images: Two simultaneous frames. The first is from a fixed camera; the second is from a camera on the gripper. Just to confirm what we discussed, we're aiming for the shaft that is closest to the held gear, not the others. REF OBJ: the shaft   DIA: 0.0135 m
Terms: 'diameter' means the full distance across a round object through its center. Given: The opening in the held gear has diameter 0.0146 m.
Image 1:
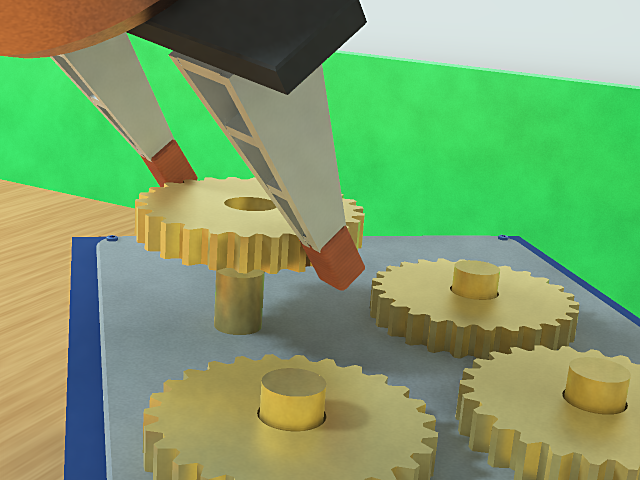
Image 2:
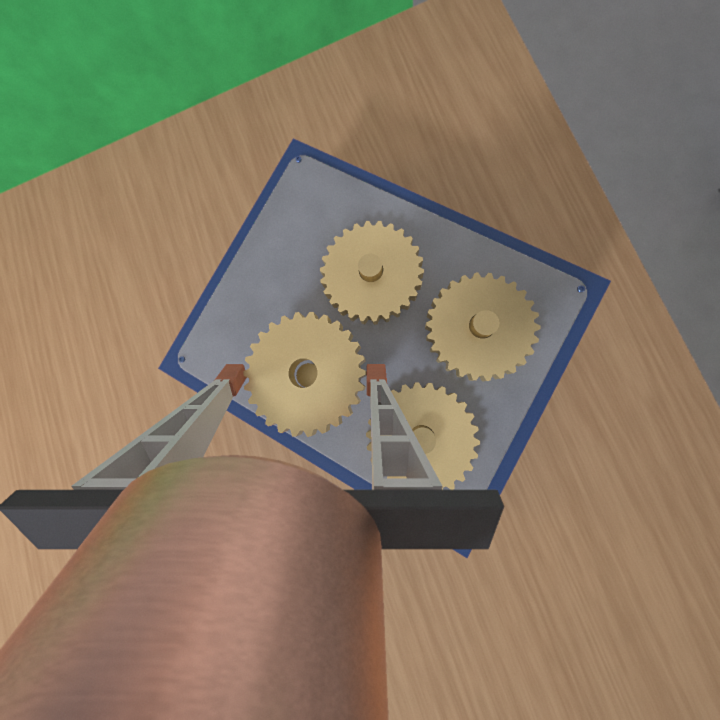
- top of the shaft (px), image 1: [240, 269]
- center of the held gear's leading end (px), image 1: [249, 236]
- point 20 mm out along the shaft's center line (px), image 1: [243, 200]
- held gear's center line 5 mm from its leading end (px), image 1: [250, 218]
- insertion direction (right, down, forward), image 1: [-0.07, 0.95, 0.29]
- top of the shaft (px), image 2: [308, 375]
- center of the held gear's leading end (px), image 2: [308, 374]
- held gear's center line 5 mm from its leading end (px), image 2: [305, 373]
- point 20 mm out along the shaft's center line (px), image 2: [296, 373]
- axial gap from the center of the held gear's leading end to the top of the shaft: 10.6 mm
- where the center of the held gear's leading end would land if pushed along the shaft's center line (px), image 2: [313, 375]
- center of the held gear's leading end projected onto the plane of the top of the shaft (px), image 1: [247, 273]
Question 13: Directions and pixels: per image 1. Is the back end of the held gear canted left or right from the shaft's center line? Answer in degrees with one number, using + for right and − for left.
0
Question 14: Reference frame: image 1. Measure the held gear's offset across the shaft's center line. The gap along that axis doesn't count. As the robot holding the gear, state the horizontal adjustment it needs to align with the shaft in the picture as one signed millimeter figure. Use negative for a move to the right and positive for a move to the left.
+2.0 mm
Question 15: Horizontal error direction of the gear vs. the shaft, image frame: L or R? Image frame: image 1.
R
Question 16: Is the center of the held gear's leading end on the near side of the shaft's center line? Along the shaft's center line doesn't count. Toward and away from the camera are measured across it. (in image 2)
yes
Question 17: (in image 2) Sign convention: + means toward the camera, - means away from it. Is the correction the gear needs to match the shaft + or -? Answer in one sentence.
The correction is -.
